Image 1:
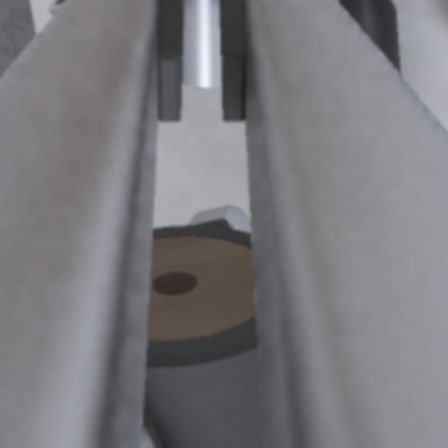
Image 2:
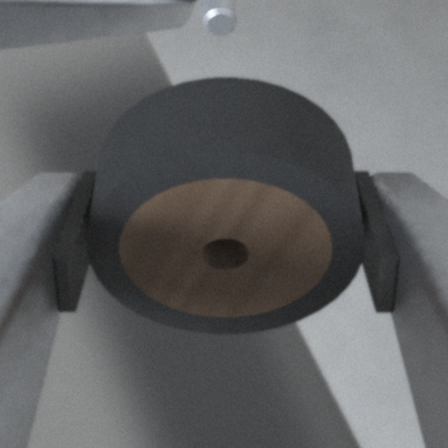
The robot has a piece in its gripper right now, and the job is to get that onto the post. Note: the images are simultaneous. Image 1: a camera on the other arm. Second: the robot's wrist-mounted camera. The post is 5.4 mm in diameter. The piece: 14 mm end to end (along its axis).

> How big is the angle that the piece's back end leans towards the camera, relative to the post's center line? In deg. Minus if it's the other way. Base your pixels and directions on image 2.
4.6
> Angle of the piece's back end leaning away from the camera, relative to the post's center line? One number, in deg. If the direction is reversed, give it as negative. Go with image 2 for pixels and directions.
-4.6
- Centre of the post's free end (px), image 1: (202, 83)
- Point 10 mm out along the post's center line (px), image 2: (224, 67)
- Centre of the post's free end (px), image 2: (220, 24)
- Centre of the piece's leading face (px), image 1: (174, 283)
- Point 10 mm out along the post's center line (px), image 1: (203, 159)
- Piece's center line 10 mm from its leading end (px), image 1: (179, 352)
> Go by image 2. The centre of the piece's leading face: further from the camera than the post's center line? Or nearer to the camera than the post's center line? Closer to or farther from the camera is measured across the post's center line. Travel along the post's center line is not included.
Further
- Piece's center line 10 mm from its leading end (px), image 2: (225, 228)
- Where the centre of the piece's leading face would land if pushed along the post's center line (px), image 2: (214, 43)
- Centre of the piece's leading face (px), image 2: (225, 174)
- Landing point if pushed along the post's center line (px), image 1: (170, 83)
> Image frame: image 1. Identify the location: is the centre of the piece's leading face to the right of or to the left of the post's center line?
Left
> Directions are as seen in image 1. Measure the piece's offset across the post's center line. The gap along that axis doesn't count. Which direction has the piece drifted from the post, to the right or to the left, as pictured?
It has drifted to the left.
